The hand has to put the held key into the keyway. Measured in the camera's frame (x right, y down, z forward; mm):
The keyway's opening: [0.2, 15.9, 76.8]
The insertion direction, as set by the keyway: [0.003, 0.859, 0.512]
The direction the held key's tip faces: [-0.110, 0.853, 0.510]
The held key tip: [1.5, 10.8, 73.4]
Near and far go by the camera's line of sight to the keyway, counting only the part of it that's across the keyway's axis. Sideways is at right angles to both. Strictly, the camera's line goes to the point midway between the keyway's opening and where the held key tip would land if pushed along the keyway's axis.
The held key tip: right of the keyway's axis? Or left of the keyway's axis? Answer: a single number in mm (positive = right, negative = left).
1

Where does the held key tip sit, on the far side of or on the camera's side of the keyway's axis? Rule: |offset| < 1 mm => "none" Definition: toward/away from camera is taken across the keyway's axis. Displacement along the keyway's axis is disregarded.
none

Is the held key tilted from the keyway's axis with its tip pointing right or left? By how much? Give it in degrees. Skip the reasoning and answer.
left, 7°
